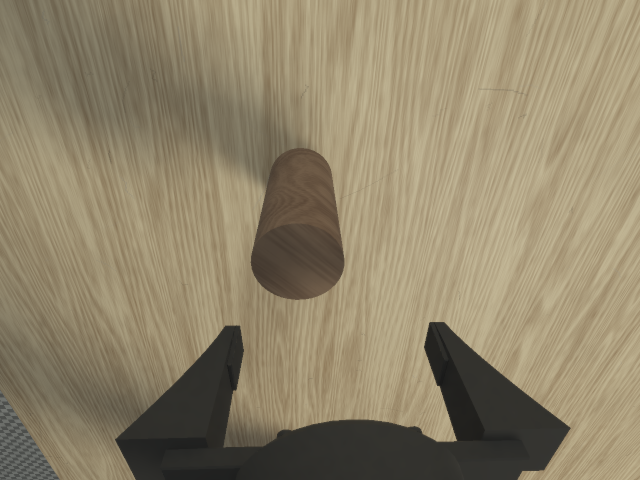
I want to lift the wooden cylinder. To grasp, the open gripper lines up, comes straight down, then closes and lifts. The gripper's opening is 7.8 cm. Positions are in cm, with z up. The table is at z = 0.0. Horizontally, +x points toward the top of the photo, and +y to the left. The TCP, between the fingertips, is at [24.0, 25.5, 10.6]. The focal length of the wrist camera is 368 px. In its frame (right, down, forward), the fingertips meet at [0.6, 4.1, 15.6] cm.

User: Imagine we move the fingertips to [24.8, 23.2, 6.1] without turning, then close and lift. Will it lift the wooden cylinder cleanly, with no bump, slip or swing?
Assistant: No.

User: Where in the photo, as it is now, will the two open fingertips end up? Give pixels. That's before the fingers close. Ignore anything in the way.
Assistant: [299, 258] and [449, 256]

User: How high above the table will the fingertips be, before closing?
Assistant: 6.1 cm

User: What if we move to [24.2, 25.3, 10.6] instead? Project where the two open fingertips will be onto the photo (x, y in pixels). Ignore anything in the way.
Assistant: [246, 335] and [431, 332]

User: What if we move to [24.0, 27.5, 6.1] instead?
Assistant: [216, 273] and [365, 271]

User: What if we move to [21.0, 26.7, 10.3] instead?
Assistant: [226, 378] and [390, 374]

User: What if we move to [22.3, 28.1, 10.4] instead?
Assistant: [189, 361] and [362, 358]

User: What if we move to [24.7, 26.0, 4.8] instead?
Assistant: [247, 248] and [390, 246]

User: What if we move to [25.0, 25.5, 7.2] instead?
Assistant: [250, 270] and [410, 268]

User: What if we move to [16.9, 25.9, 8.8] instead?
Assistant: [254, 403] and [392, 399]
